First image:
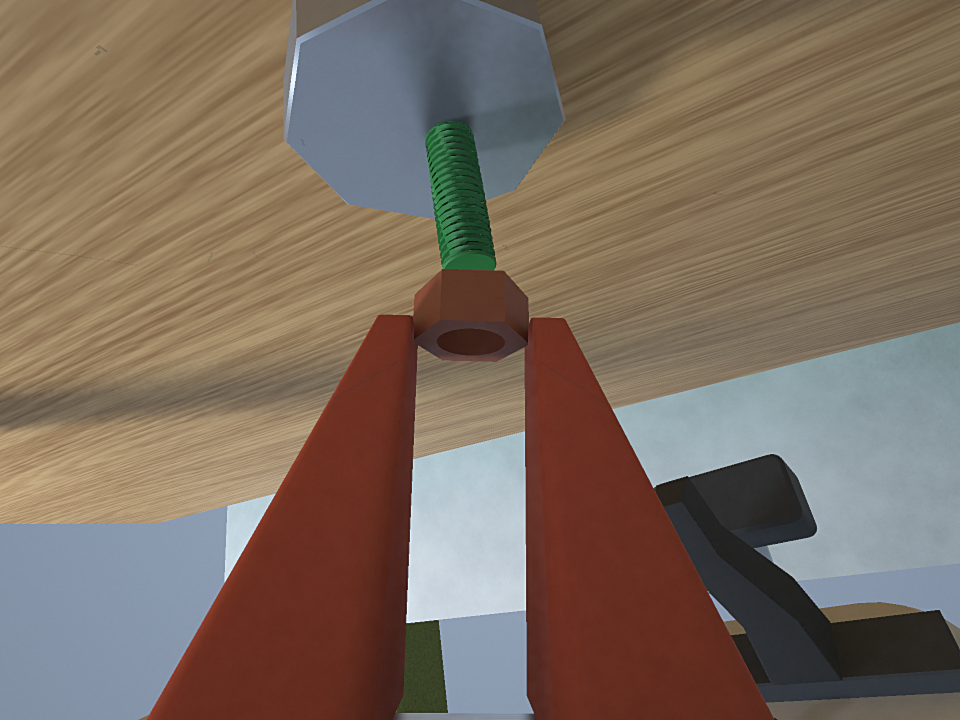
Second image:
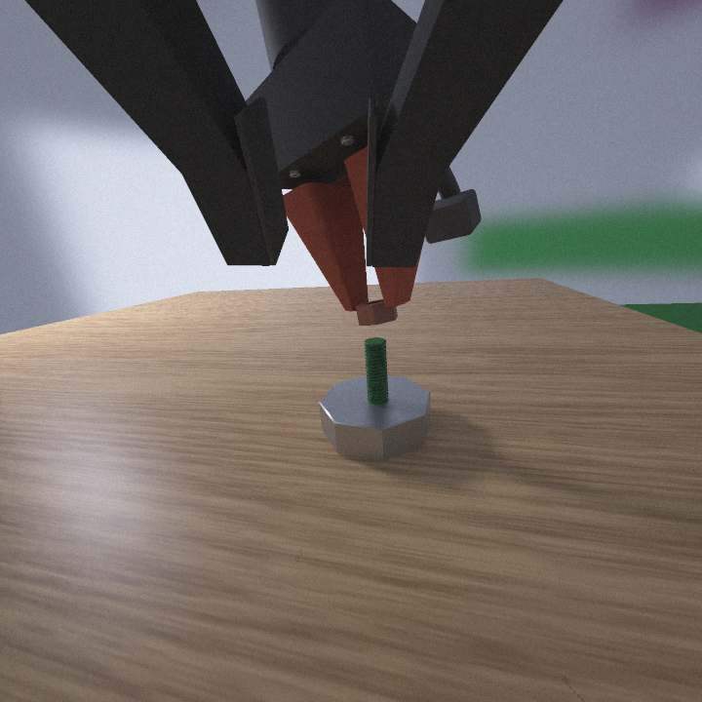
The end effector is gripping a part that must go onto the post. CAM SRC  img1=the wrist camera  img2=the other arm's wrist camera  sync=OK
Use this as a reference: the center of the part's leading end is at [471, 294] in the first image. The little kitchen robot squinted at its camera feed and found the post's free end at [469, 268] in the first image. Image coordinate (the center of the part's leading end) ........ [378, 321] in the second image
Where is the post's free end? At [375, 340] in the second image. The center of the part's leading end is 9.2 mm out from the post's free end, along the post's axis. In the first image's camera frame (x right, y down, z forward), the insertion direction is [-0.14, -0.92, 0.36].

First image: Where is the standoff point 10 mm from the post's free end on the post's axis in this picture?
[476, 310]
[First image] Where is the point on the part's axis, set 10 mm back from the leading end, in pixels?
[470, 341]
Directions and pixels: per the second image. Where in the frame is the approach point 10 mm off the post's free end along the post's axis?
[374, 322]
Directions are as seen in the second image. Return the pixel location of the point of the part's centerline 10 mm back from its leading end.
[375, 302]
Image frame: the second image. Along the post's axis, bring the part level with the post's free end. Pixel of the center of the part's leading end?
[379, 337]
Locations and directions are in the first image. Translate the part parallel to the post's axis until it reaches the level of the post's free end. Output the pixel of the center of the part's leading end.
[465, 255]
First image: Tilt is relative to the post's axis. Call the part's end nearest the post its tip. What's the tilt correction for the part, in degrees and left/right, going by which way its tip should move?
8.7° left
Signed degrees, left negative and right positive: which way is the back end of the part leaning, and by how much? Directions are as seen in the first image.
-8.7°
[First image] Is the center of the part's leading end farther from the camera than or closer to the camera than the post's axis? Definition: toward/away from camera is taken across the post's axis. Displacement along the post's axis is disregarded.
Closer
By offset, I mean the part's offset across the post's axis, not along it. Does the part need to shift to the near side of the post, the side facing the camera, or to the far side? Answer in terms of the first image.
far
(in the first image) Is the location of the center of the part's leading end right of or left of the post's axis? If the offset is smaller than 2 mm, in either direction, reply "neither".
neither
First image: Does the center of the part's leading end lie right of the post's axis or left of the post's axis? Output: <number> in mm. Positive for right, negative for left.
-0.4
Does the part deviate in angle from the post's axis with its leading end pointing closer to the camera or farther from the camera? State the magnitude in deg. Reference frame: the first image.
0.1° farther
